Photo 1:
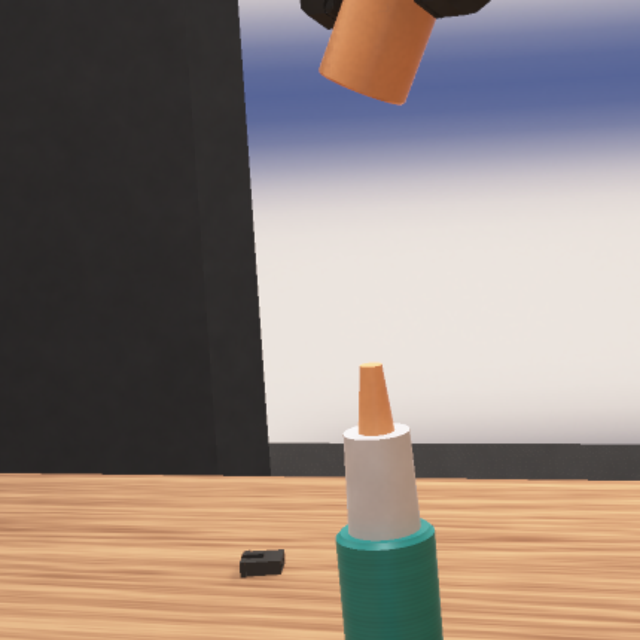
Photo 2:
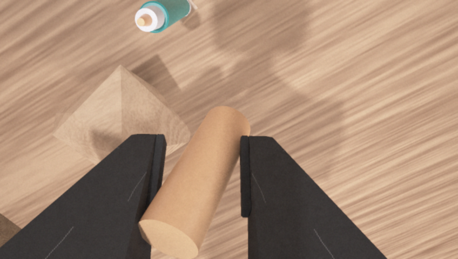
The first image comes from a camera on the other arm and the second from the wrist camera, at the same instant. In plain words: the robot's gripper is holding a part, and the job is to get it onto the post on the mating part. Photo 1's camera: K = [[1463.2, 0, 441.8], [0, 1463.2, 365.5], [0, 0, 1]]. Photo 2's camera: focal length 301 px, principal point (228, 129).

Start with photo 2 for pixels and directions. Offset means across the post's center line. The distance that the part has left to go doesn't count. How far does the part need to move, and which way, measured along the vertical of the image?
23 mm toward the top
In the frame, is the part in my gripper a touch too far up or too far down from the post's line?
down
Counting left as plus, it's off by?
-27 mm
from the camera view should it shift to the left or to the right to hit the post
to the left
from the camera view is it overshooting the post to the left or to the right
to the right
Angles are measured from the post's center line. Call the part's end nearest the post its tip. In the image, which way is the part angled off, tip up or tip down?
Tip up
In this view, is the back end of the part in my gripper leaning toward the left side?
Yes
